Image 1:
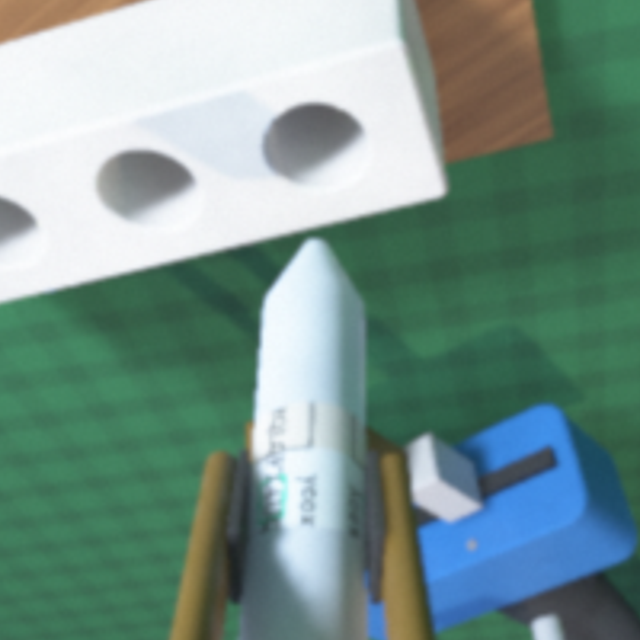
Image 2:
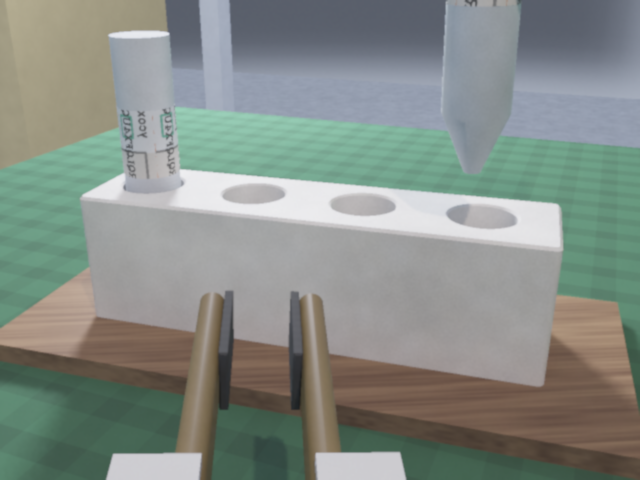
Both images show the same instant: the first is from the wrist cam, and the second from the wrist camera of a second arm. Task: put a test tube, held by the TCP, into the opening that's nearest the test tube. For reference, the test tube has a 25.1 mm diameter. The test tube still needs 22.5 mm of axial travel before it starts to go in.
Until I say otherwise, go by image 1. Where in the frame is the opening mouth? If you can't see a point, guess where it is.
(317, 149)

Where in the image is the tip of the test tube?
(316, 248)

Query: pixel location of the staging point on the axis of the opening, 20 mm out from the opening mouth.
(316, 197)

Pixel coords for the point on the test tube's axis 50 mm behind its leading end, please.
(311, 397)

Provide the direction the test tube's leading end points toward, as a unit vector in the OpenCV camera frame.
[-0.02, -0.79, 0.61]

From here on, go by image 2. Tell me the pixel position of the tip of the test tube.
(471, 171)

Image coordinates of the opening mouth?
(482, 215)

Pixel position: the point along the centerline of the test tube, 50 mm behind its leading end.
(481, 34)

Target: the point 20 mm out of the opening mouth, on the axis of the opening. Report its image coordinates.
(487, 168)

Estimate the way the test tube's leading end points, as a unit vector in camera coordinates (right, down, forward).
[0.02, 0.92, 0.40]

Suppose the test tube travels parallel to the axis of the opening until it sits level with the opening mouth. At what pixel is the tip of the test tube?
(467, 227)

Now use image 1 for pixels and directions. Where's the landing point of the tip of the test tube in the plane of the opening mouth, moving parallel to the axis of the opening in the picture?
(317, 194)

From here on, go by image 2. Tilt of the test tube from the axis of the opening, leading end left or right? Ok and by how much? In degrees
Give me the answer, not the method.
right, 1°

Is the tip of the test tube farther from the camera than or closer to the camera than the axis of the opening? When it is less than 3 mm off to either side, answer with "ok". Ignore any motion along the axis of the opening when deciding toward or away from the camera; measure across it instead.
closer

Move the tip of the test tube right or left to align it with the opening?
right

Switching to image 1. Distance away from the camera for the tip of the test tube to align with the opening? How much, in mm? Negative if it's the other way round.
-15.4
